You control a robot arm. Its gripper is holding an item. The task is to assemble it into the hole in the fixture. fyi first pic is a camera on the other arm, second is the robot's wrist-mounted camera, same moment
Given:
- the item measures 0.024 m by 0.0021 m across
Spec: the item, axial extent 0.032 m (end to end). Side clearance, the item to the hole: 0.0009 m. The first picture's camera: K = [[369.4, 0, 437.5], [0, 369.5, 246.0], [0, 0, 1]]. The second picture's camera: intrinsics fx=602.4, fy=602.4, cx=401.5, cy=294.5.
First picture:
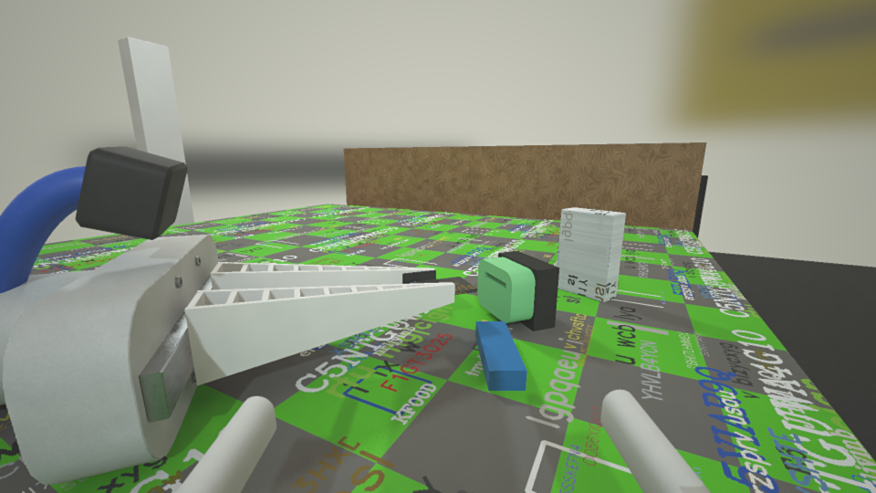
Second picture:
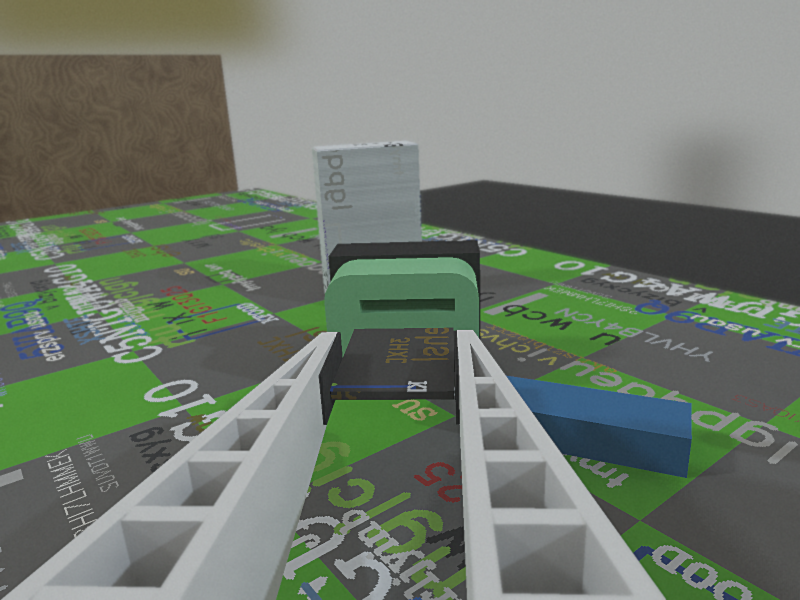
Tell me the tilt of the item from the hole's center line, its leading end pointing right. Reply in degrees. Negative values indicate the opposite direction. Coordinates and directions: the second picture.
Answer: 0
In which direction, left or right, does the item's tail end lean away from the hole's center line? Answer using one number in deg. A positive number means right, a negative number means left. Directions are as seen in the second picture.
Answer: 0
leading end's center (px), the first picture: (468, 283)
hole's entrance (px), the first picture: (494, 279)
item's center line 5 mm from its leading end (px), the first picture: (460, 284)
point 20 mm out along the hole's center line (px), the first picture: (465, 283)
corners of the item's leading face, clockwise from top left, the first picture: (460, 276), (477, 288), (477, 292), (460, 279)
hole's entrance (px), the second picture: (407, 305)
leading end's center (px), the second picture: (403, 331)
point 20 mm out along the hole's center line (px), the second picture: (402, 334)
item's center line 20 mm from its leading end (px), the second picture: (396, 368)
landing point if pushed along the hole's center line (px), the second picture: (408, 306)
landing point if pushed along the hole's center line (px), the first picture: (495, 280)
